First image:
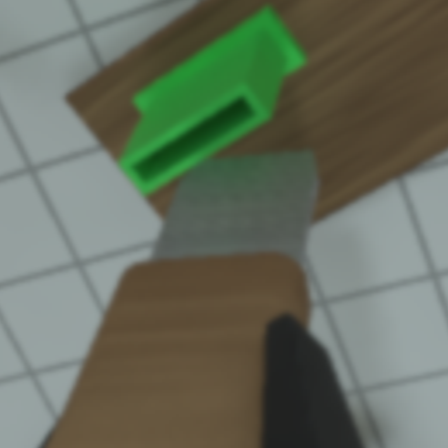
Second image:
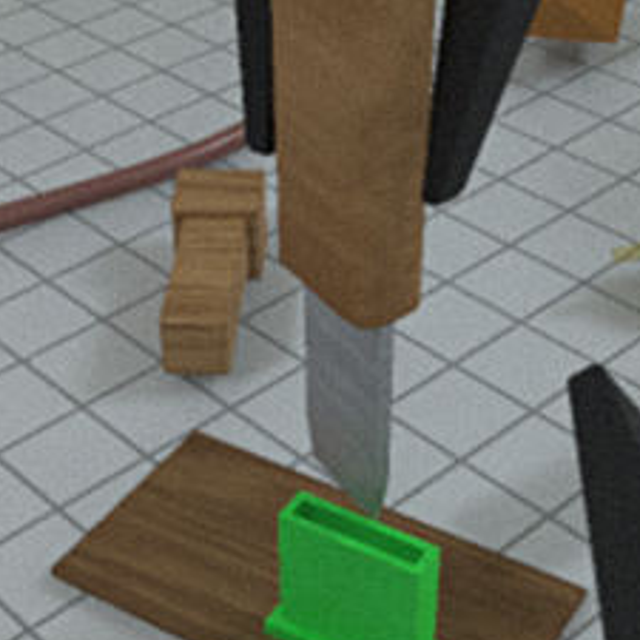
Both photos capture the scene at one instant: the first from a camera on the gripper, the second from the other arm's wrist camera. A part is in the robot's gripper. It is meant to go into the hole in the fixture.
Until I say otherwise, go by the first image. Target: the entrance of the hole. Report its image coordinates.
(192, 141)
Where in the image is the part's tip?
(255, 158)
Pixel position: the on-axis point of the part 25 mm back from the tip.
(231, 240)
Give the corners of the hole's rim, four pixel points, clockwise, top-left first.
(130, 166), (242, 94), (257, 114), (145, 184)
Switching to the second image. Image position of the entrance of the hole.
(357, 531)
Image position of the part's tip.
(345, 487)
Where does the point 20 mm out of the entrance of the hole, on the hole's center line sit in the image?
(359, 430)
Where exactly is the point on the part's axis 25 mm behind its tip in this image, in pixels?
(347, 359)
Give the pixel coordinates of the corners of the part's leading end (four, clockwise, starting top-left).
(313, 457), (319, 455), (379, 518), (373, 521)
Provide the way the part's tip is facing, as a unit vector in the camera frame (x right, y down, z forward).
[0.03, 0.77, 0.64]
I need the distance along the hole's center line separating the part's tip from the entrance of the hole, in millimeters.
0 mm
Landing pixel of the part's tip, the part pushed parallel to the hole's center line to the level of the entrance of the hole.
(345, 487)
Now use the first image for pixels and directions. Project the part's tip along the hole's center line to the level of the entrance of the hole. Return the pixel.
(255, 157)
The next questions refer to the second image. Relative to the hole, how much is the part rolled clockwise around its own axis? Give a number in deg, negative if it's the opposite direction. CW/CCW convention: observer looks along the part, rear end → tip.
27
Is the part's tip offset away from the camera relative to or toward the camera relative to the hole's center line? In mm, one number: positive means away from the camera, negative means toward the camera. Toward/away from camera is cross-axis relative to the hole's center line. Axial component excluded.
10
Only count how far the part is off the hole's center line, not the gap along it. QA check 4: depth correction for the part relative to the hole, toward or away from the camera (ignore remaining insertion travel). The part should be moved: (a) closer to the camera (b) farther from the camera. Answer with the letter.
a
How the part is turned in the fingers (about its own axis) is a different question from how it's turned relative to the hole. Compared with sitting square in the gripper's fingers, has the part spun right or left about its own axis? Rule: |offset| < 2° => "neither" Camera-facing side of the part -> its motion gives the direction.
Left
